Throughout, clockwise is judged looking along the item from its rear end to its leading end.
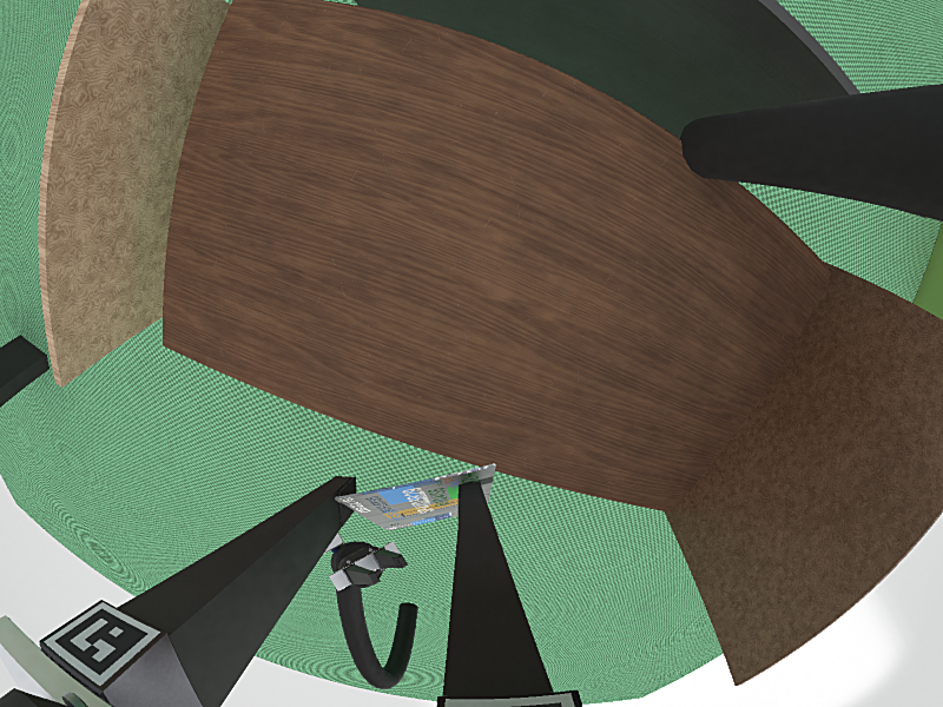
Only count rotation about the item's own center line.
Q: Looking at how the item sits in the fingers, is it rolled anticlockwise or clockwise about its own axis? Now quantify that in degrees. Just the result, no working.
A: Anticlockwise, 14 degrees
